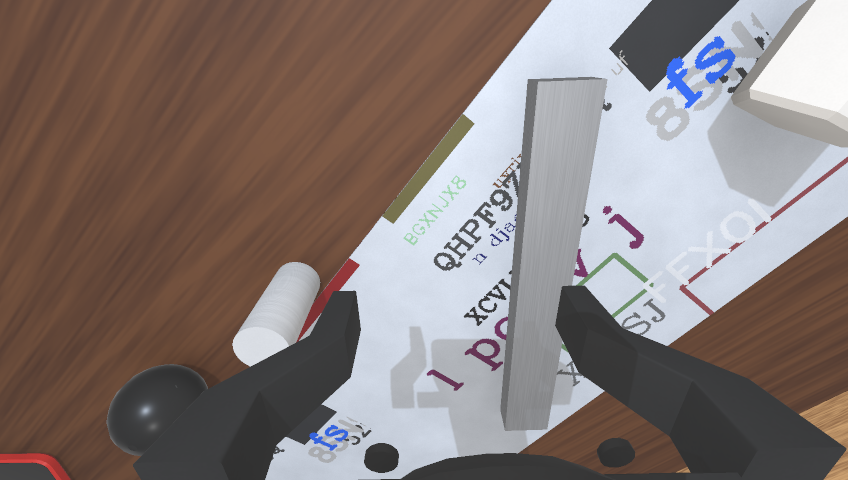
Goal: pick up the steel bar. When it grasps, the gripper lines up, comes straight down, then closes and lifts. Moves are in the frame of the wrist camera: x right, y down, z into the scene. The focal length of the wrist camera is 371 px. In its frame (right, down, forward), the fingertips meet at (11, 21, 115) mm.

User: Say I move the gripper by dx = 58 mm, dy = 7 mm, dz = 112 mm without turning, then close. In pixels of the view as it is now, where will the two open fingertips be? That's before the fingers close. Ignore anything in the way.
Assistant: (485, 287) and (587, 284)

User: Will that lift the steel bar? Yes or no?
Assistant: Yes
